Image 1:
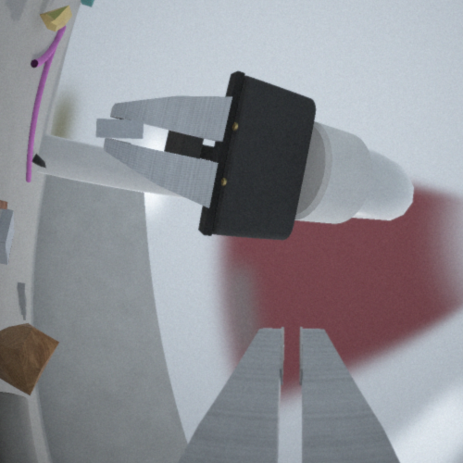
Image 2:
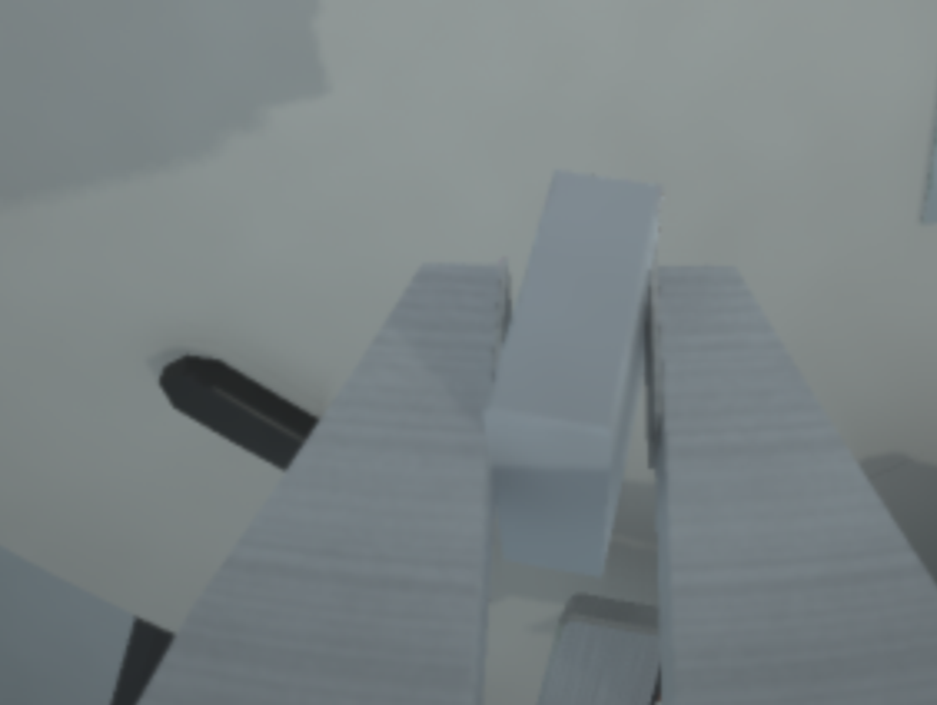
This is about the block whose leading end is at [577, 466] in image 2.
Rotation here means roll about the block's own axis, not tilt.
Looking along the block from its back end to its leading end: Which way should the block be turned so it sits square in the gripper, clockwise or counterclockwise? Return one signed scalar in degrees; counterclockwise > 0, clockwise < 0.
10.7
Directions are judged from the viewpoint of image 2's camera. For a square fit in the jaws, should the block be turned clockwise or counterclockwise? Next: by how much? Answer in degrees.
10.7° counterclockwise
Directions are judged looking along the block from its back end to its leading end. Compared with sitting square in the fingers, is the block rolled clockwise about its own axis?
Yes
